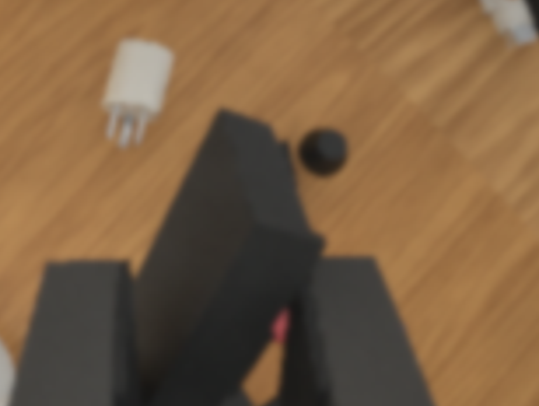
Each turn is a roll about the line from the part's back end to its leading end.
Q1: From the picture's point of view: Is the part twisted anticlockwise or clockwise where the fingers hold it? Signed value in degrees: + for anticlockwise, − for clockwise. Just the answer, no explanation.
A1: -24

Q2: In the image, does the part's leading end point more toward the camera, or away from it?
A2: away

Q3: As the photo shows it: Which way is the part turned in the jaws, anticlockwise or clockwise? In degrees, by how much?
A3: clockwise, 24°

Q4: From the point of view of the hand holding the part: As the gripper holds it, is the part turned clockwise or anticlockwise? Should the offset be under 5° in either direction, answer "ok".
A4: clockwise

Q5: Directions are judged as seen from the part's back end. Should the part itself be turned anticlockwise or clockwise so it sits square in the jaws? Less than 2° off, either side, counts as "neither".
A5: anticlockwise
